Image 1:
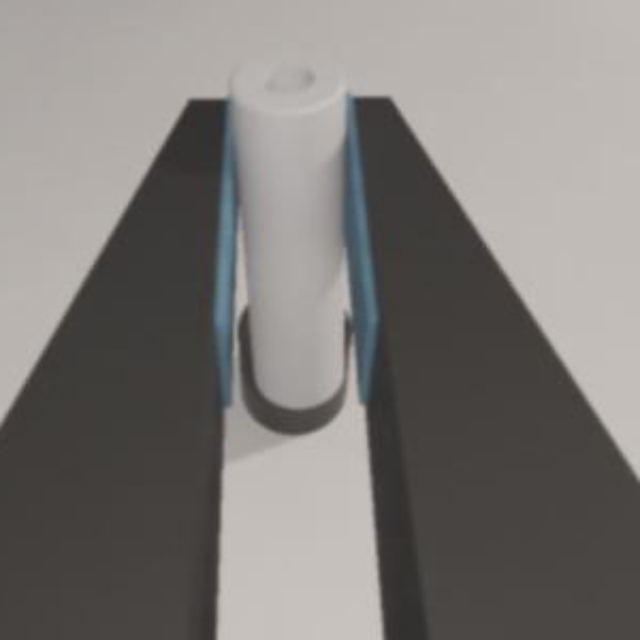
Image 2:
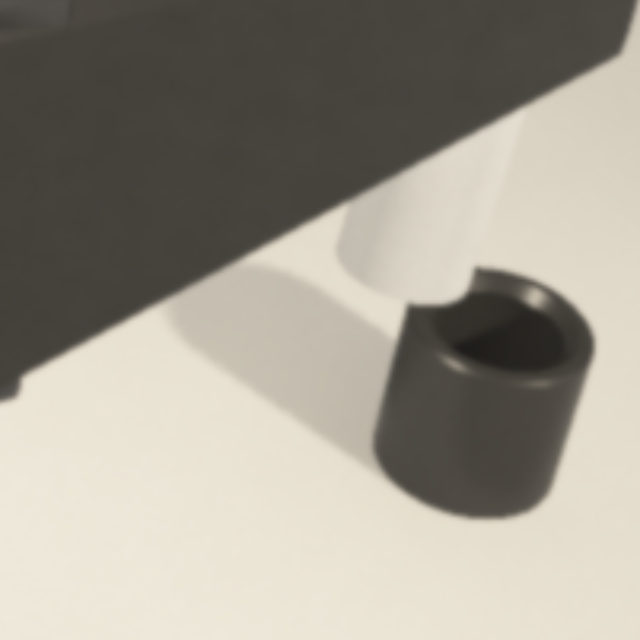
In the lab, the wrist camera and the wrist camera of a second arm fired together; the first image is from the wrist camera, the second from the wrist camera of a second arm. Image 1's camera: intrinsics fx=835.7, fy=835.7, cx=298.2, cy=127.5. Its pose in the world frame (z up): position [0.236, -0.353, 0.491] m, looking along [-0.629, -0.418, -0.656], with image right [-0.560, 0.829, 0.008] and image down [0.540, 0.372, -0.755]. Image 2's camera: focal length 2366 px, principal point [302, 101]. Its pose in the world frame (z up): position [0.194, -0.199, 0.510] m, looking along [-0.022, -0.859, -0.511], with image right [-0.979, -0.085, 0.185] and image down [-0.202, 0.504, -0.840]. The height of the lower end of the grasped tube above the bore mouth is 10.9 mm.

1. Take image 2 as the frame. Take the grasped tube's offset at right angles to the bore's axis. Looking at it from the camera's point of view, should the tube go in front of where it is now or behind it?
behind
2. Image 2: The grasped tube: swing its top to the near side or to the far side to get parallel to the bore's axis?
near side
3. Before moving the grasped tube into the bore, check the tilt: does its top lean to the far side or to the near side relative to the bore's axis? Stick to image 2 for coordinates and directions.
far side
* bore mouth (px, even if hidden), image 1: [294, 327]
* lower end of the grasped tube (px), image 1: [299, 370]
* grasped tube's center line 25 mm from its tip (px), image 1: [294, 252]
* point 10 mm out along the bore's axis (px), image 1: [294, 292]
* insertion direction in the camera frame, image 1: [-0.01, 0.75, 0.66]
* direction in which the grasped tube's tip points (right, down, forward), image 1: [0.03, 0.81, 0.59]
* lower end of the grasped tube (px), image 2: [402, 265]
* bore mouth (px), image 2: [502, 322]
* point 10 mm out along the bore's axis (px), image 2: [524, 245]
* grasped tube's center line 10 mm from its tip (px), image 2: [429, 180]
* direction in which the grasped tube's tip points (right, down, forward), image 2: [-0.24, 0.86, 0.44]
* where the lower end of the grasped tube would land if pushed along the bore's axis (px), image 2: [380, 351]
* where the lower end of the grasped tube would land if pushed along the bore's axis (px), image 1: [298, 408]
